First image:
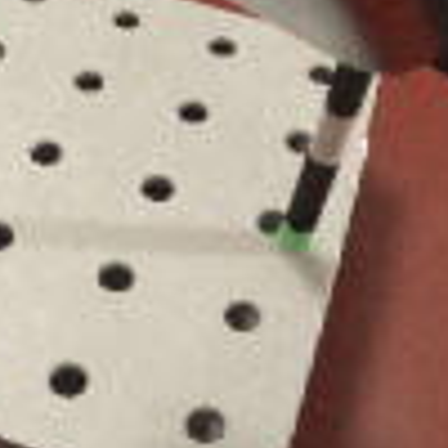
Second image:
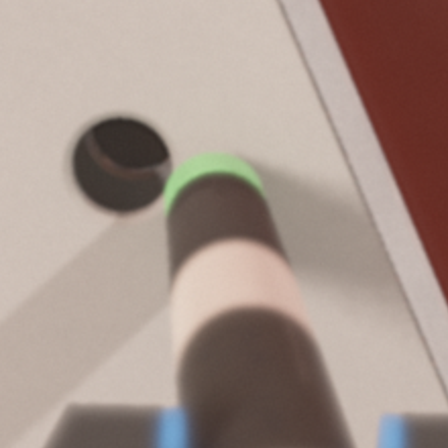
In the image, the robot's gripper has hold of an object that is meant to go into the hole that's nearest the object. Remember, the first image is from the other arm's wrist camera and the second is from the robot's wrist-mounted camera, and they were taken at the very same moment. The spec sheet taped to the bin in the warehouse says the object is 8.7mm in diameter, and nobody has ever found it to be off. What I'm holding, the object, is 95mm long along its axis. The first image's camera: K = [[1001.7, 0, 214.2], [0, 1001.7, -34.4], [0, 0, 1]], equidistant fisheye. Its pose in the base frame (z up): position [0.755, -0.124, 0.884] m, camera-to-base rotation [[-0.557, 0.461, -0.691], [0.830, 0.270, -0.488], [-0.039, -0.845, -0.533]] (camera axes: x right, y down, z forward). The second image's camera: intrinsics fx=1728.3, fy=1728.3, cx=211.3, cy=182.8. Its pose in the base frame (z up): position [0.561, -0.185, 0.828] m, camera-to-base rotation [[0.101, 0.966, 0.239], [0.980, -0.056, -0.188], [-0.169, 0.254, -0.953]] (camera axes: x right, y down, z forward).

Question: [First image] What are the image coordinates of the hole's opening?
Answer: (274, 222)
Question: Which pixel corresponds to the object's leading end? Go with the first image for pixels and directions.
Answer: (292, 242)
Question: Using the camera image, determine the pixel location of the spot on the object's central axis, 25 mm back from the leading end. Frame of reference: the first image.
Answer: (314, 182)
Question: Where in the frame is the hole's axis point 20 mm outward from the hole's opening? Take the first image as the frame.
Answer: (286, 171)
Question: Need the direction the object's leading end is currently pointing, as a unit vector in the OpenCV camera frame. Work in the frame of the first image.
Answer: [-0.17, 0.79, 0.59]
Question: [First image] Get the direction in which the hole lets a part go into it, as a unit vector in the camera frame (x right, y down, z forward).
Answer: [-0.12, 0.81, 0.57]
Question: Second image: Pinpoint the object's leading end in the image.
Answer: (213, 198)
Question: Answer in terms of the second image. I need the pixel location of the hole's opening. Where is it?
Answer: (120, 168)
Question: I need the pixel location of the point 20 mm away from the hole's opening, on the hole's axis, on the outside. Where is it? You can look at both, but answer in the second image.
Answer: (103, 216)
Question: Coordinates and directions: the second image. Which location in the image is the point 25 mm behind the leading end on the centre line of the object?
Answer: (227, 265)
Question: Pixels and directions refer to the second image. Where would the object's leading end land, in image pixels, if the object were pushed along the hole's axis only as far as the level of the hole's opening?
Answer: (213, 197)
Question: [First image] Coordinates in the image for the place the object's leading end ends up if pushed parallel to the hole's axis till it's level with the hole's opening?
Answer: (292, 243)
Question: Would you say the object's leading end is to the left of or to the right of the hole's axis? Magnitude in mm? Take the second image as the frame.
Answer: Right, 8.2 mm
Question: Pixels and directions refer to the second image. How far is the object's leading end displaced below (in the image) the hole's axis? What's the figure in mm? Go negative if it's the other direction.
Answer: 2.6
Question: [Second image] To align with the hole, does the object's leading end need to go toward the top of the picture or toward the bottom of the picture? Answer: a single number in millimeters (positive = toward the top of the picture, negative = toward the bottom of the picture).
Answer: 2.6
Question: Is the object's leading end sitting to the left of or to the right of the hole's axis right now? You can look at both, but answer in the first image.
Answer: Right
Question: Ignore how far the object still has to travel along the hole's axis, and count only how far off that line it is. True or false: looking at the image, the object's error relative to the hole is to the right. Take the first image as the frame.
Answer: True
